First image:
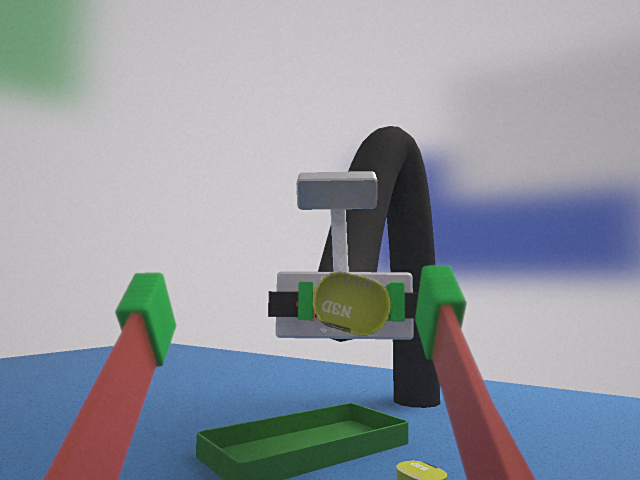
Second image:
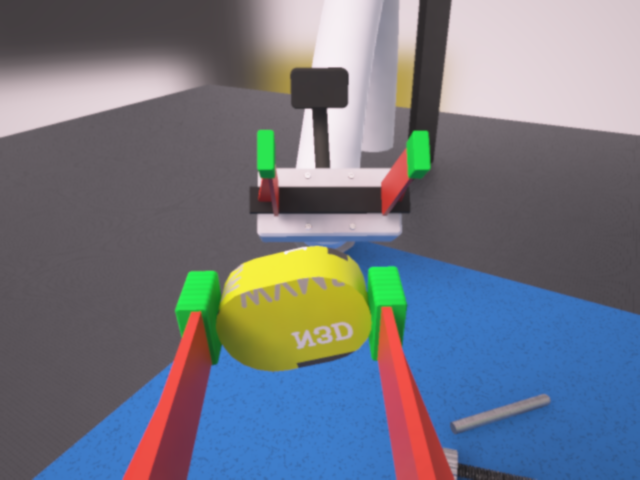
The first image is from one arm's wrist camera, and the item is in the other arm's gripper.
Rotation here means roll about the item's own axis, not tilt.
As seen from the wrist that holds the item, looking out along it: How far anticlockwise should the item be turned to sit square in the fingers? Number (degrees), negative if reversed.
-14
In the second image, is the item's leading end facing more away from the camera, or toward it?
away
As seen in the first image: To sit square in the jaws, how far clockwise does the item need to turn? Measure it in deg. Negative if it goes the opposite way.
-14
